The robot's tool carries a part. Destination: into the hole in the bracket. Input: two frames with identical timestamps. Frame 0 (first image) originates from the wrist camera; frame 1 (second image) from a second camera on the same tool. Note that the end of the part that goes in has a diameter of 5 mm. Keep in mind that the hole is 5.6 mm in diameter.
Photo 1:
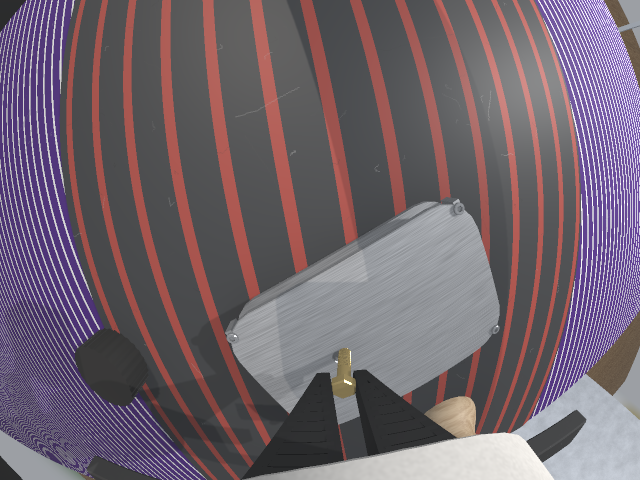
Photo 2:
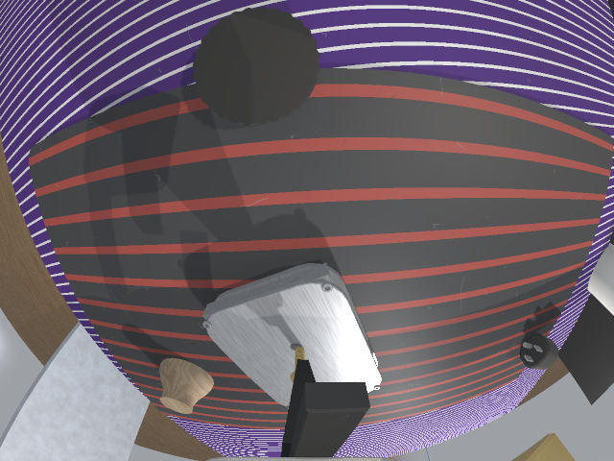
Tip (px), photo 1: [344, 352]
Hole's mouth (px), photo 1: [340, 356]
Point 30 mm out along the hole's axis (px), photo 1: [351, 413]
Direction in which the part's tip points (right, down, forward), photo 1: [0.12, -0.20, 0.97]
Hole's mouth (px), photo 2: [295, 346]
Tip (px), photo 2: [299, 349]
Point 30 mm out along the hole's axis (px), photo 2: [294, 397]
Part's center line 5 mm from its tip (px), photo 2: [299, 356]
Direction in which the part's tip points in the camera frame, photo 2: [-0.02, -0.26, 0.96]
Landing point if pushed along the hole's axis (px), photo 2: [299, 349]
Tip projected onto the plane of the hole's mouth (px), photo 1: [344, 351]
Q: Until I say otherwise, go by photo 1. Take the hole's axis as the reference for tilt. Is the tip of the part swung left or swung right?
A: It's swung right.
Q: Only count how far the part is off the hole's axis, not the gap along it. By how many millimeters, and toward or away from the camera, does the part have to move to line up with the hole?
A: 2 mm away from the camera.
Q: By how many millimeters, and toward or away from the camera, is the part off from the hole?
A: 2 mm toward the camera.
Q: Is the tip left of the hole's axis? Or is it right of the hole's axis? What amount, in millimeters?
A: Right, 2 mm
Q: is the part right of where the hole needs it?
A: yes
